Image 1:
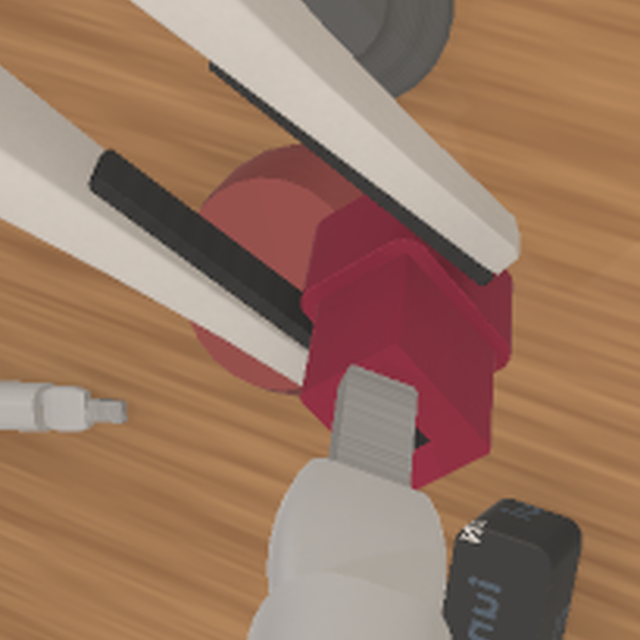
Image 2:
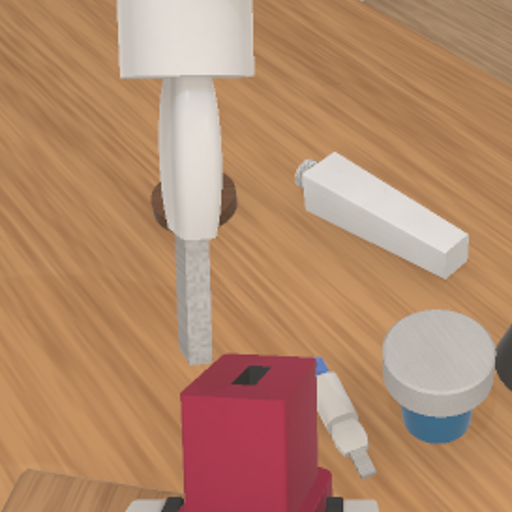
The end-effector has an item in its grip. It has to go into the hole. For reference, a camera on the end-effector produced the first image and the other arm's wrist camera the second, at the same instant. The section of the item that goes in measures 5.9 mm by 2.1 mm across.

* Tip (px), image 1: [378, 384]
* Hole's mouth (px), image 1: [396, 424]
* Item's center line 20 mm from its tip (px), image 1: [357, 573]
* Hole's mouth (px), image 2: [251, 375]
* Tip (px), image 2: [195, 356]
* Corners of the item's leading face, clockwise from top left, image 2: [180, 350], [200, 349], [210, 363], [189, 365]
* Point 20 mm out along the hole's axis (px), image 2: [246, 175]
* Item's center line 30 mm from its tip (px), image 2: [184, 28]
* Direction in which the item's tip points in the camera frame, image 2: [0.01, 0.99, 0.14]
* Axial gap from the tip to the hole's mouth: 3.6 mm
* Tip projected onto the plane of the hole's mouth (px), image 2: [196, 394]
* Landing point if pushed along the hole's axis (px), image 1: [382, 355]

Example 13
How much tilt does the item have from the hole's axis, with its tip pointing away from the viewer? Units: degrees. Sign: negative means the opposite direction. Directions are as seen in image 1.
-1

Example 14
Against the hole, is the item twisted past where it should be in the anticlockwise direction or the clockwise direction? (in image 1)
anticlockwise

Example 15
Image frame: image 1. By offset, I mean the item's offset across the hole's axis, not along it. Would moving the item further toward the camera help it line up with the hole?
No

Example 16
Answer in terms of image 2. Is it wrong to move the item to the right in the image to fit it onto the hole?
No

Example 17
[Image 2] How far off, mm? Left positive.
5.4 mm
